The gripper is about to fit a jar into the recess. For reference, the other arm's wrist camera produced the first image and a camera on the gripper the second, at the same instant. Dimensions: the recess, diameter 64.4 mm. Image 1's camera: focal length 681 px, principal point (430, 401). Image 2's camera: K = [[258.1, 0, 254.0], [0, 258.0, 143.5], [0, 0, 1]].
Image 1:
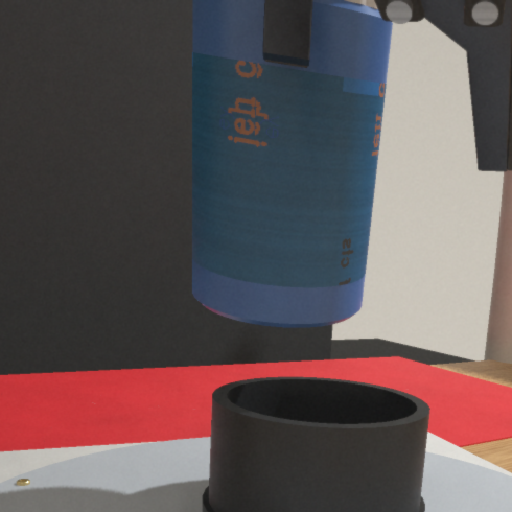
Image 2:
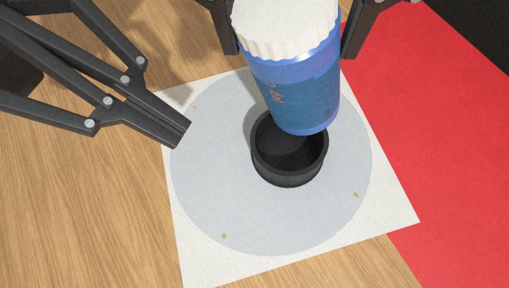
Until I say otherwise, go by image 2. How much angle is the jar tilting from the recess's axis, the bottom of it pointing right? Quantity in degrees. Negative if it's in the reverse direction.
+12

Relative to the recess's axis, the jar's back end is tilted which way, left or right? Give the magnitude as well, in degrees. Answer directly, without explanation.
Left, 12°

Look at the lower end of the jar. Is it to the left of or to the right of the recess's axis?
Right

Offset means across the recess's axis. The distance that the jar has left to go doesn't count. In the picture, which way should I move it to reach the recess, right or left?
left

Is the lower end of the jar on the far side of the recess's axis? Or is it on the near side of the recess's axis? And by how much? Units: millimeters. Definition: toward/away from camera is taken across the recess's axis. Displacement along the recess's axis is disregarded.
Far side, 18.1 mm

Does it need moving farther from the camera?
No.

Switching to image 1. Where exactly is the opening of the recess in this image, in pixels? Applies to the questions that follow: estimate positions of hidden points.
(324, 398)

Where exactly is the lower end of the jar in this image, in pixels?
(279, 300)

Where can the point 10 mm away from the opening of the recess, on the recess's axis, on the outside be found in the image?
(326, 370)

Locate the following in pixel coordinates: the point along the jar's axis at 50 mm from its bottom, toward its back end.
(287, 147)

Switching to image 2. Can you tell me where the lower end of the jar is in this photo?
(304, 106)

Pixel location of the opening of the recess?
(288, 138)

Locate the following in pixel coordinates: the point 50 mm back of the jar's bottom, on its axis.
(296, 68)

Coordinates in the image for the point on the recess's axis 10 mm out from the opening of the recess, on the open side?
(289, 133)

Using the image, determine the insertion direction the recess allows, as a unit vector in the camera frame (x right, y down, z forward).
[0.07, 0.37, 0.93]

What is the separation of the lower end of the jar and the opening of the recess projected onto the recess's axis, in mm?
31.1 mm

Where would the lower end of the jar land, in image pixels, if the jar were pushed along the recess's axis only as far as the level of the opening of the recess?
(300, 122)

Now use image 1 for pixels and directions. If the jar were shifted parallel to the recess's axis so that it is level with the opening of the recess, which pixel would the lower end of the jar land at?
(274, 389)
